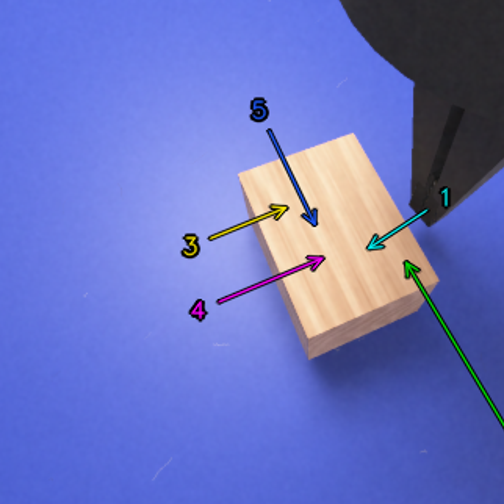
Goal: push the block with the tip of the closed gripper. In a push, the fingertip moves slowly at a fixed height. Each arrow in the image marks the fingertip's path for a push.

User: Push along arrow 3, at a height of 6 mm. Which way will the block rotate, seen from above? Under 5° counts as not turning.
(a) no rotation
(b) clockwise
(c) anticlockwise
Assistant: b
